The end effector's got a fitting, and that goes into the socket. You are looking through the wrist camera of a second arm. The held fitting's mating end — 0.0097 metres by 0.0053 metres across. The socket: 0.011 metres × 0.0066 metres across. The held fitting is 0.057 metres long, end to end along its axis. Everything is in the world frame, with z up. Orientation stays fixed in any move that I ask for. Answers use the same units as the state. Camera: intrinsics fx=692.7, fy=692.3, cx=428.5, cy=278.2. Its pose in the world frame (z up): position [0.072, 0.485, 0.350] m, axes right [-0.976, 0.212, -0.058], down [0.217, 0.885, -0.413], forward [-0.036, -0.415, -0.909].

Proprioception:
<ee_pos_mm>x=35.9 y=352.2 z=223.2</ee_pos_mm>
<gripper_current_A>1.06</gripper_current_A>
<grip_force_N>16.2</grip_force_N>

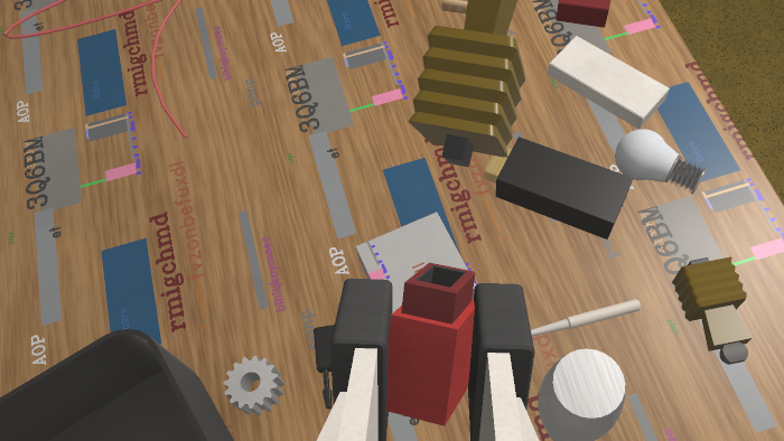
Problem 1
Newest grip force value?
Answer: 16.2 N
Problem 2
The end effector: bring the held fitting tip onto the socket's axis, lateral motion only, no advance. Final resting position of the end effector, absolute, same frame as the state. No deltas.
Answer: x=42.7 y=381.0 z=255.9
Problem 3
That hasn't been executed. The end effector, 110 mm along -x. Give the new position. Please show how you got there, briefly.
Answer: Now at x=35.9 y=352.2 z=223.2
Move by x=-110.0 y=0.0 z=0.0
x: 35.9 - 110.0 = -74.1
y: 352.2 + 0.0 = 352.2
z: 223.2 + 0.0 = 223.2
Answer: x=-74.1 y=352.2 z=223.2
